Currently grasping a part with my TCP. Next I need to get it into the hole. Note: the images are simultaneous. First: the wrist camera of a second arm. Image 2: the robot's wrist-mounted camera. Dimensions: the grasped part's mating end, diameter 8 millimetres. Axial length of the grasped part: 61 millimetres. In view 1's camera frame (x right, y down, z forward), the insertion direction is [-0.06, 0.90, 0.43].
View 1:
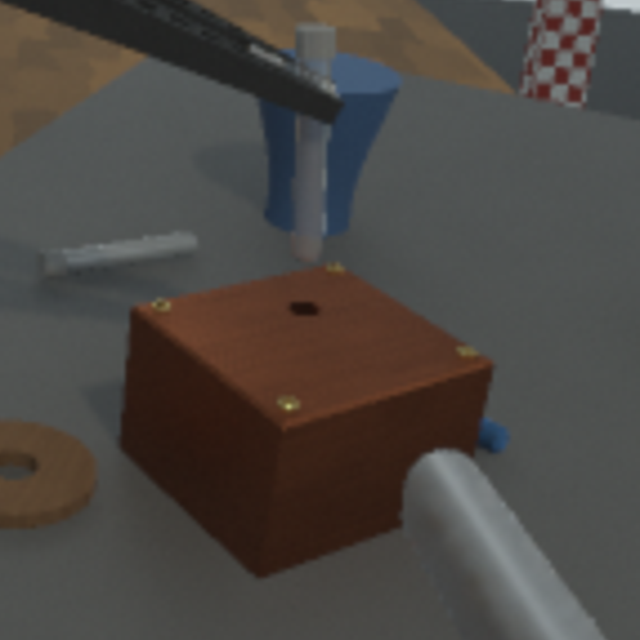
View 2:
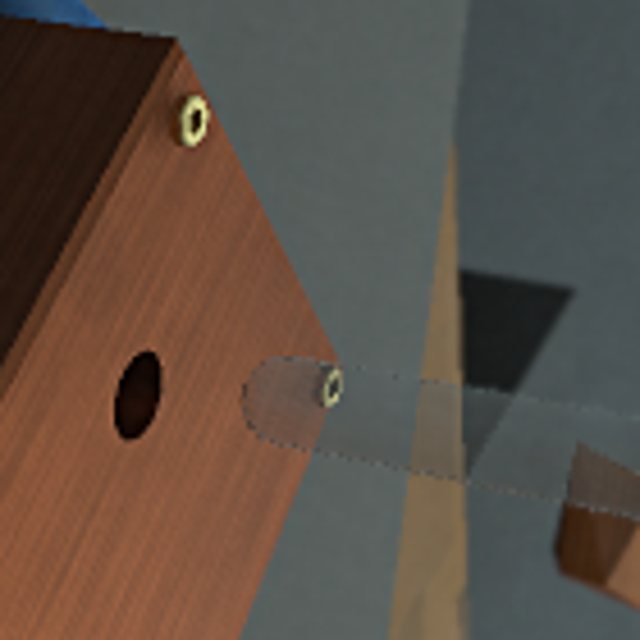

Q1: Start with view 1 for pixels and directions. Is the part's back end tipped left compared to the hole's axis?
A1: Yes
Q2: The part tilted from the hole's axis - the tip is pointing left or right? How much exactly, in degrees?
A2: 5 degrees right
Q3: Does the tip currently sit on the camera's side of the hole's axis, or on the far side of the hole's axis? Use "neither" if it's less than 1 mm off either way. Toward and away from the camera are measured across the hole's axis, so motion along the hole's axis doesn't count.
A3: Far side
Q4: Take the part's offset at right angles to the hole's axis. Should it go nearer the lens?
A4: Yes
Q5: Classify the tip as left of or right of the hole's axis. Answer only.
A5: Left
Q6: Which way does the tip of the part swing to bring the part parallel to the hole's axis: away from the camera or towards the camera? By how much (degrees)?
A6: 3 degrees away
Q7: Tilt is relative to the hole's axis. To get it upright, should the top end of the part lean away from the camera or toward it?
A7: toward
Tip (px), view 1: (306, 260)
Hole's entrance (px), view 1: (304, 308)
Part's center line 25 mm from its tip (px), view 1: (310, 167)
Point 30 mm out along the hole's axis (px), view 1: (319, 202)
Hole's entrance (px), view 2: (138, 395)
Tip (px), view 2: (248, 393)
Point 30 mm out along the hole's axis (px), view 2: (431, 459)
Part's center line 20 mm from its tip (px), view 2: (444, 430)
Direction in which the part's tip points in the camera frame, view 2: [-0.90, -0.09, 0.42]
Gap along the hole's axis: 12.3 mm
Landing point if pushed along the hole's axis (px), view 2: (132, 369)
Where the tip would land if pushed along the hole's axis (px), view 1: (300, 302)
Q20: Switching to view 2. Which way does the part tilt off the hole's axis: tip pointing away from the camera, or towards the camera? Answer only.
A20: Away
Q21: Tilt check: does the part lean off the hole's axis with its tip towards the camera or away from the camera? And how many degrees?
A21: 6 degrees away
